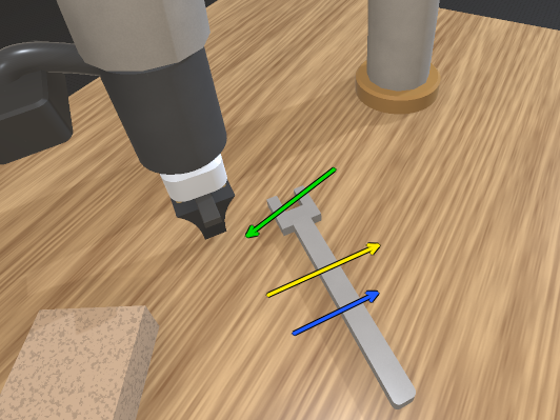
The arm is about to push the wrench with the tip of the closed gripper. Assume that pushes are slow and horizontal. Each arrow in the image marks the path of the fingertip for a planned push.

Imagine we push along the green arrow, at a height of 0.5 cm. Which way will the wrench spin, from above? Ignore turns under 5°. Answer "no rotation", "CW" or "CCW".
CCW
